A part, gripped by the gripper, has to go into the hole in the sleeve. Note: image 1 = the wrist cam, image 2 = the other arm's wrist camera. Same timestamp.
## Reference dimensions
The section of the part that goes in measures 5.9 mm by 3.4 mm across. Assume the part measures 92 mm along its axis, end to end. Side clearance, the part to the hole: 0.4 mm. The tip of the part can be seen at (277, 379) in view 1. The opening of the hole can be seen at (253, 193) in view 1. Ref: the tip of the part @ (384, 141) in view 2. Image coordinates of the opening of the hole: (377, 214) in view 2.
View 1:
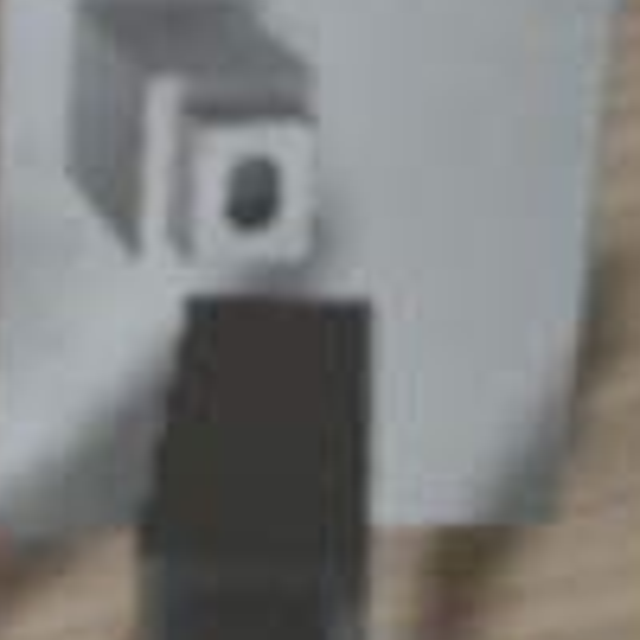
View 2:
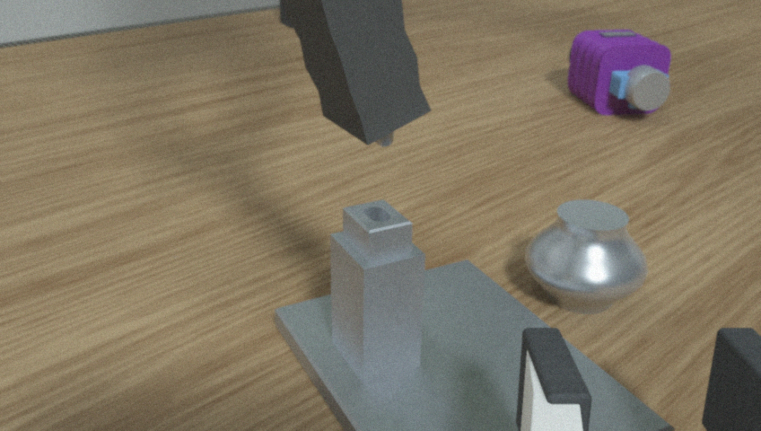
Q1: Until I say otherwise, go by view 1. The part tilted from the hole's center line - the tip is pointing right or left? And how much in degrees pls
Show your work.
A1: Tip at (277, 379)
30 mm back along its center line: (259, 550)
If it were straight, that would be at (428, 555)
The difference has a component of 158.9 px left
At about 16.59 px/mm, that's 158.9 / 16.59 = 9.6 mm
Its back end leans asin(9.6 / 30) = 19° that way, so its tip points right
Answer: Right, 19°
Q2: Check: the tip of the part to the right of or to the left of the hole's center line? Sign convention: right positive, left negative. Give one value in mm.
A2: -2.6
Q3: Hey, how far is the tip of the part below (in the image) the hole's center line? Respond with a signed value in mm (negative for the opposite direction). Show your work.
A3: Tip at (277, 379), hole at (253, 193)
Gap along the axis ≈ 18.5 mm
Pushed straight in, it lands at (206, 296)
Its miss has a component of 103.8 px toward the bottom of the picture
Scale that way ≈ 12.1 px/mm
Offset = 103.8 / 12.1 = 8.6 mm
Answer: 8.6
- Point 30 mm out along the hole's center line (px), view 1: (387, 323)
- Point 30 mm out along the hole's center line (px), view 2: (379, 63)
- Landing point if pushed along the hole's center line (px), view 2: (382, 235)
